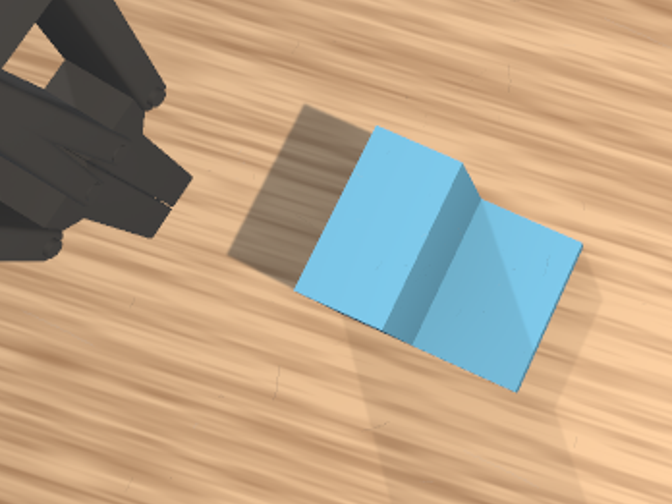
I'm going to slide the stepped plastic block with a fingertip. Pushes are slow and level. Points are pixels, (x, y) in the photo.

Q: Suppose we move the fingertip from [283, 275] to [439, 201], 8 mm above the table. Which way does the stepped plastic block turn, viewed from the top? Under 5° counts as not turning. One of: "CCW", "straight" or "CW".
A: CW

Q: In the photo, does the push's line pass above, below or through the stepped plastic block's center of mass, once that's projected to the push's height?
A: Above it

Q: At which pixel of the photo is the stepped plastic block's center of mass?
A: [415, 252]

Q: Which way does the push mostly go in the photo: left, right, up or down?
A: right
